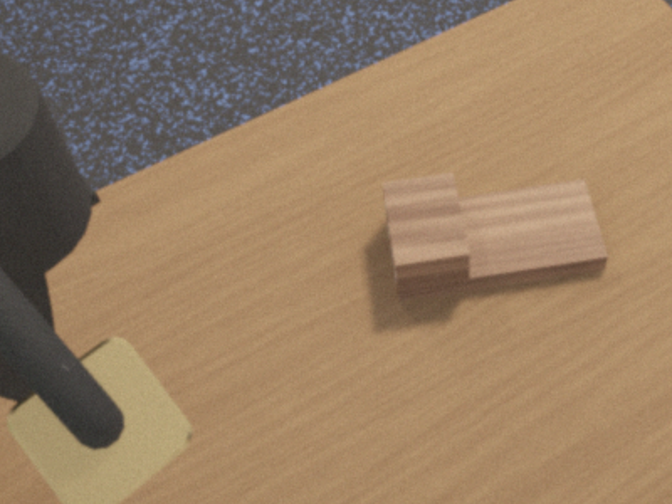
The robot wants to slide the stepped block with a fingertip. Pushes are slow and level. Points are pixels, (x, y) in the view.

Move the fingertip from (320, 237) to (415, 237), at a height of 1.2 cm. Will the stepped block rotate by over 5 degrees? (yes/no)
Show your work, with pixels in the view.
In the view, it goes mostly right.
The center of mass is at (468, 235).
The push's line passes through the center of mass.
Pushing right, through the center of mass, slides it with almost no turn.
Answer: no
